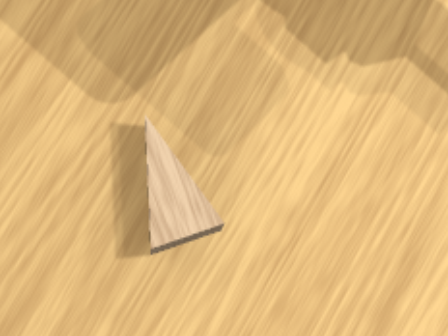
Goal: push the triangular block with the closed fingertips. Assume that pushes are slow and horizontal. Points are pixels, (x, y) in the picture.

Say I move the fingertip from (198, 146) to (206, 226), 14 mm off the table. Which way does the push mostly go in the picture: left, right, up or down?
down

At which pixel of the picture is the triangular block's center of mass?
(172, 199)

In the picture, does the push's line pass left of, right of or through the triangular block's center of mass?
Right of it

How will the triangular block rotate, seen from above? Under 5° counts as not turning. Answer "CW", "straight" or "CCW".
CW
